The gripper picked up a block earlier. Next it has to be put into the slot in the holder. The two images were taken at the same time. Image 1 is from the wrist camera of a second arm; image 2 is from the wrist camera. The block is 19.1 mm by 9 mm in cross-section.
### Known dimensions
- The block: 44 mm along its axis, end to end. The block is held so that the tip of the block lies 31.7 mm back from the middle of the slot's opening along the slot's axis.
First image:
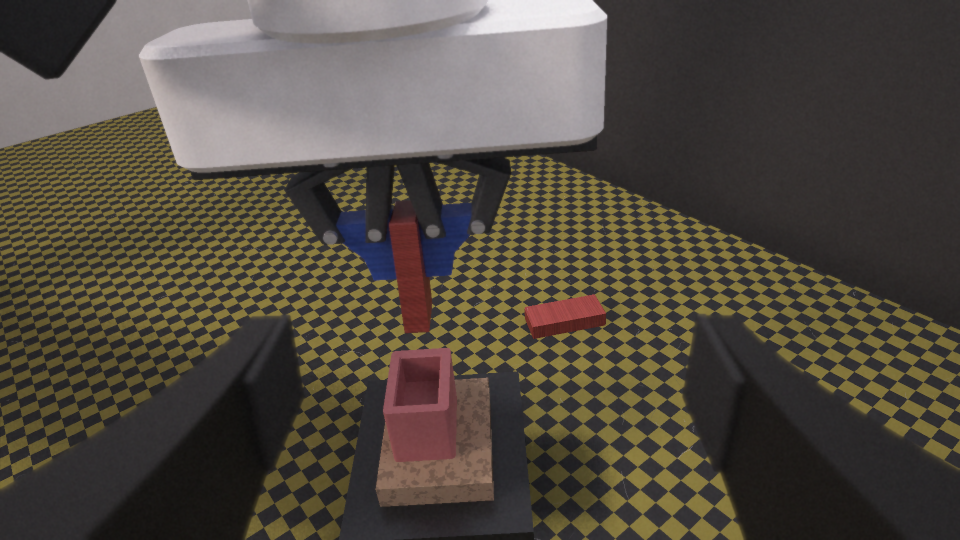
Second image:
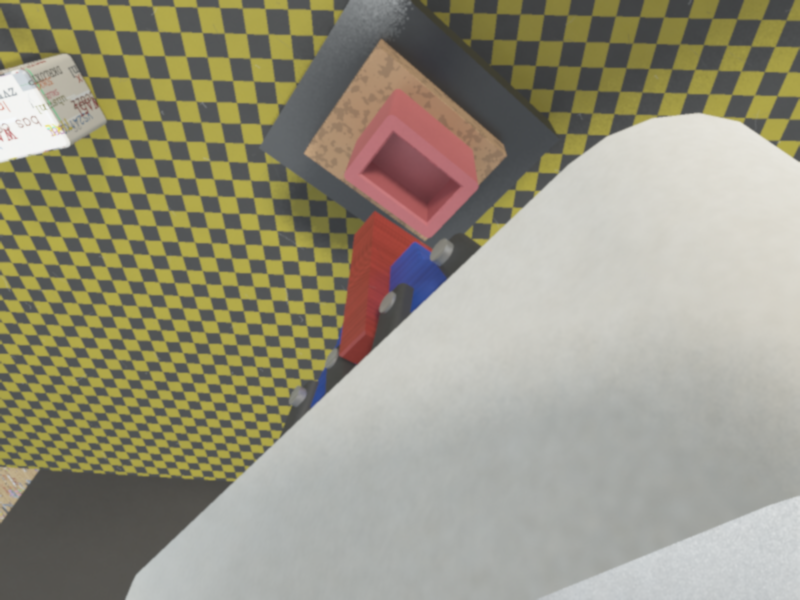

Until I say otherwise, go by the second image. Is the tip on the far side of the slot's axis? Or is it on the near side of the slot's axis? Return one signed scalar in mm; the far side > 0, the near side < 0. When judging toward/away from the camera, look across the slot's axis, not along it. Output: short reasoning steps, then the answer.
The second image: tip at (394, 240), slot at (411, 181)
The first image: tip at (419, 318), slot at (418, 379)
Let g be the gap along the axis, d the offset away from the second image's camera, and s the offset to the right in the second image
s ≈ -2.9 mm
In the second image it looks 15.8 mm out along the axis: 0.4 g + 0.92 d + 0.02 s = 15.8
In the first image it looks 21.9 mm out along the axis: 0.72 g + 0.25 d + 0.65 s = 21.9
Solving: g = 31.9 mm, d = 3.4 mm
Answer: 3.4

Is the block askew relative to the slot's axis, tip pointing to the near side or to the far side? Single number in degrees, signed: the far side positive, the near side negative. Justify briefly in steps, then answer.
If it were straight, the block would be seen about 31° from end-on
It's seen about 34° from end-on
Its back end leans 34 - 31 = 3° to the far side, so its tip points to the near side
Answer: -3

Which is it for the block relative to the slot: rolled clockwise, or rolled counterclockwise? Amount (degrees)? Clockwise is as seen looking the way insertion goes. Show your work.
Across its tip, its midline runs from (366, 222) to (420, 257)
Matched to the slot, that would run from (366, 222) to (420, 257)
So it's rolled about 0°
Answer: 0 degrees

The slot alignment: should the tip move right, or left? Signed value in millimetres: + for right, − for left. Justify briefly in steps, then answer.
Tip at (394, 240), slot at (411, 181)
Gap along the axis ≈ 31.7 mm
Pushed straight in, it lands at (400, 189)
Its miss has a component of 9.1 px left
Scale that way ≈ 3.18 px/mm
Offset = 9.1 / 3.18 = 2.9 mm
Answer: 2.9

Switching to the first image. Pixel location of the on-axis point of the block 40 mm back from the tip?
(406, 222)

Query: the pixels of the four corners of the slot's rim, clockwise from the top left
(401, 357), (440, 355), (437, 402), (394, 405)

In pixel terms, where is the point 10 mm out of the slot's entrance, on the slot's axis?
(415, 360)

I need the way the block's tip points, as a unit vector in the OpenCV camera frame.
[0.06, 0.86, 0.50]

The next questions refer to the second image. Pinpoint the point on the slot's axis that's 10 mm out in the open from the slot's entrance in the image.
(409, 194)

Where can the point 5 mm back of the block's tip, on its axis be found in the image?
(393, 251)

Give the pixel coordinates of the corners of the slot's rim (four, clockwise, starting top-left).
(393, 133), (461, 187), (427, 223), (360, 174)

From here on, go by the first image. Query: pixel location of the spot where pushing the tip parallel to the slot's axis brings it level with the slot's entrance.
(429, 379)
